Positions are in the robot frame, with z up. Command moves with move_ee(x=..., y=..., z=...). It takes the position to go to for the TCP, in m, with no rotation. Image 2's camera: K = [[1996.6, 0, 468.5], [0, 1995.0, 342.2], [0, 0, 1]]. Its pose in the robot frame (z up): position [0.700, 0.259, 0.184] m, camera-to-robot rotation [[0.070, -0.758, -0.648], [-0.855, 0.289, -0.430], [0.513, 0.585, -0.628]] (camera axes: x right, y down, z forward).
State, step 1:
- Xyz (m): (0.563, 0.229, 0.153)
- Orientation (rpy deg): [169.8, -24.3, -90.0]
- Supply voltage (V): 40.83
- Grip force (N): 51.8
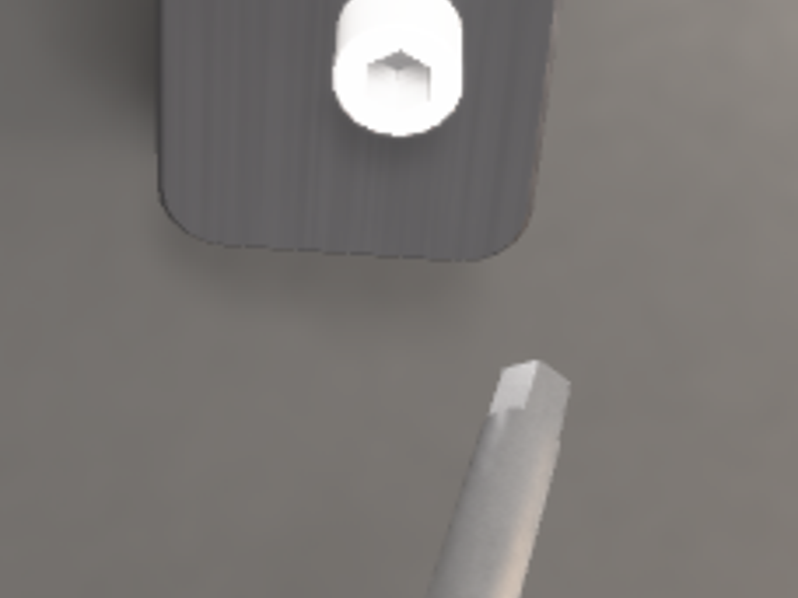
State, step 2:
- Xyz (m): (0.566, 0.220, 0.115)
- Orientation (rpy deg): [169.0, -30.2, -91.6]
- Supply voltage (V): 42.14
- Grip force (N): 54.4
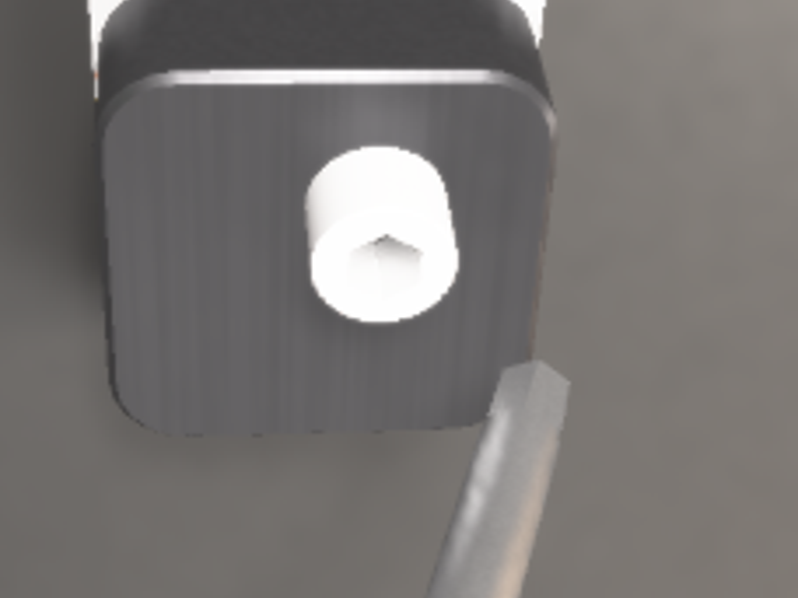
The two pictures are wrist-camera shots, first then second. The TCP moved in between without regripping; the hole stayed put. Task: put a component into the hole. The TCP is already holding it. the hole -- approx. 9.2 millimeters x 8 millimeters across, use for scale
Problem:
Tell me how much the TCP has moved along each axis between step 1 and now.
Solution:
(0.003, -0.009, -0.038)
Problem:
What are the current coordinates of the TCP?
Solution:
(0.566, 0.220, 0.115)
